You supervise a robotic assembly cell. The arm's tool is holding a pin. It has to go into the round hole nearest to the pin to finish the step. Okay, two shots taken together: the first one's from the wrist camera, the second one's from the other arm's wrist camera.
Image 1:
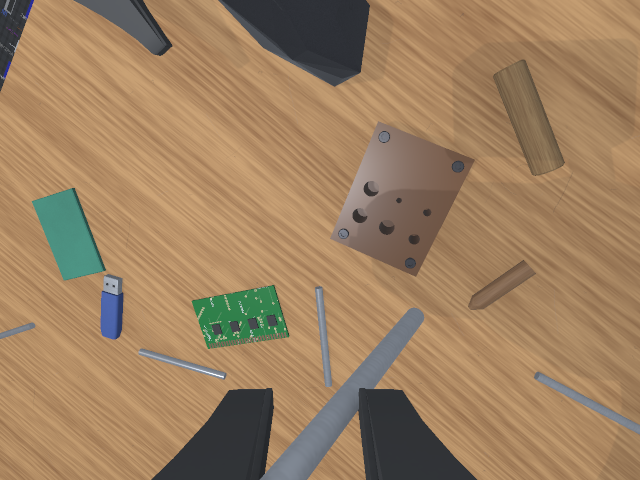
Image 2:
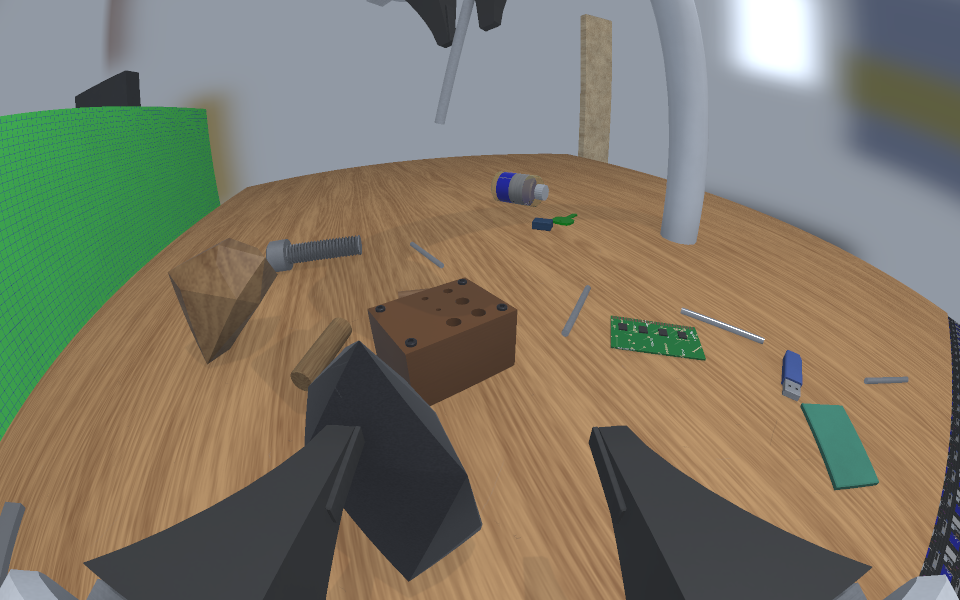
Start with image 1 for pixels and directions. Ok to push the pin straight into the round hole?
No. Swing the pin's rear end 17.2° right, pivoting on its tip. Then slide it straight in.
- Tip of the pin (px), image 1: (415, 316)
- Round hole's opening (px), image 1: (414, 239)
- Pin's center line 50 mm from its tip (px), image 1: (321, 433)
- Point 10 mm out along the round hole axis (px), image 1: (414, 244)
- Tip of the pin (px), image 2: (439, 123)
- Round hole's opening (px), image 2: (447, 290)
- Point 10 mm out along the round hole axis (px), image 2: (446, 274)
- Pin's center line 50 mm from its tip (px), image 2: (463, 21)
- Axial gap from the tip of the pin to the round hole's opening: 89.2 mm
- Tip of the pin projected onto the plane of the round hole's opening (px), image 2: (447, 291)
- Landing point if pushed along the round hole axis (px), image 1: (414, 238)
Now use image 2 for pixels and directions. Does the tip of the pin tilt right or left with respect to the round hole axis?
Left
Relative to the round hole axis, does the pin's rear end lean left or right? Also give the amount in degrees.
Right, 13.2°
